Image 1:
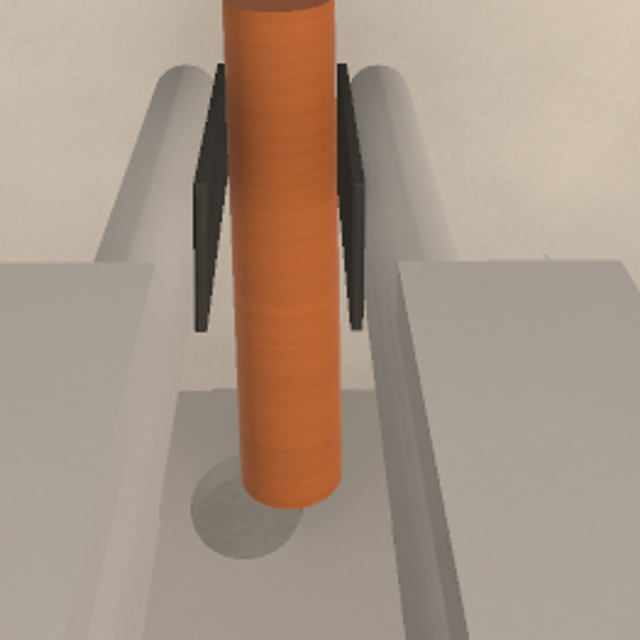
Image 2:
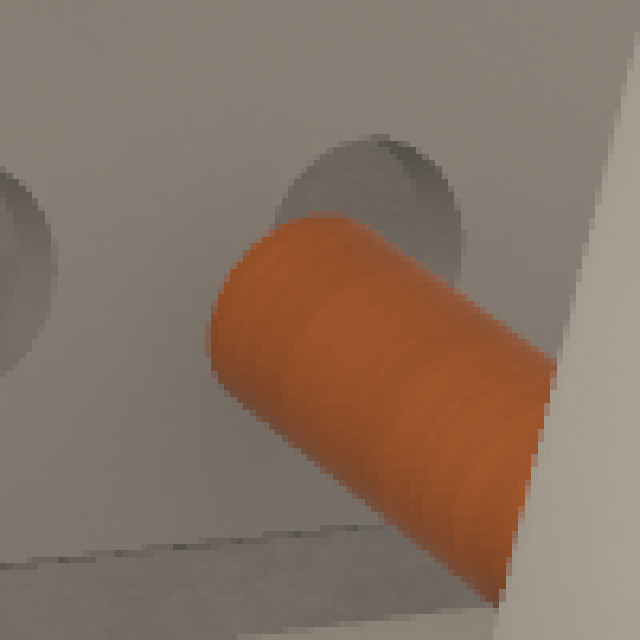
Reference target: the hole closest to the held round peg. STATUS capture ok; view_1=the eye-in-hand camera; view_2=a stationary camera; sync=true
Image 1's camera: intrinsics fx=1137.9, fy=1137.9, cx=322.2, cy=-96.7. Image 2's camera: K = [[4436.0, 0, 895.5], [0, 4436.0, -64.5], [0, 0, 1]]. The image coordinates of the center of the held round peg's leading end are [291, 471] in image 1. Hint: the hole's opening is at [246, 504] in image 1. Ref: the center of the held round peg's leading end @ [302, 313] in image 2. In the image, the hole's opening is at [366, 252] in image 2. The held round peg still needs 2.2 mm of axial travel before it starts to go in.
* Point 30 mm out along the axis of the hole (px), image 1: [243, 363]
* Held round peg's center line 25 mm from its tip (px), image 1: [287, 321]
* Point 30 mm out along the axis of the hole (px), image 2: [613, 311]
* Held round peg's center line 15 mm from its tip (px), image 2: [420, 402]
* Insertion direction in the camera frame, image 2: [-0.63, -0.07, 0.77]
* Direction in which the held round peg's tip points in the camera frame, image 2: [-0.62, -0.34, 0.71]
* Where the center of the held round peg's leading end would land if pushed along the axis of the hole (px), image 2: [286, 309]
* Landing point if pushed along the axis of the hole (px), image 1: [291, 480]
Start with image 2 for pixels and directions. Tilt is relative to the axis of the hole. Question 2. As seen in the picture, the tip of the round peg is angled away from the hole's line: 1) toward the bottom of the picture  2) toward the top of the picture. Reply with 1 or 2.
2
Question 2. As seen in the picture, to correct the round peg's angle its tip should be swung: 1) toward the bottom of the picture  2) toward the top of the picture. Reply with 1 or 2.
1
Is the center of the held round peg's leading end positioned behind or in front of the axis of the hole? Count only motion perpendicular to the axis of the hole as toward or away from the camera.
In front
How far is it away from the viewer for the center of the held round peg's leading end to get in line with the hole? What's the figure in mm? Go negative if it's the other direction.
5
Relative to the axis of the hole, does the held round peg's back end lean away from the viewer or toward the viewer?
Away
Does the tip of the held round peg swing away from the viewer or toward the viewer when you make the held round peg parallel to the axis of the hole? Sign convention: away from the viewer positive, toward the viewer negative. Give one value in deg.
6
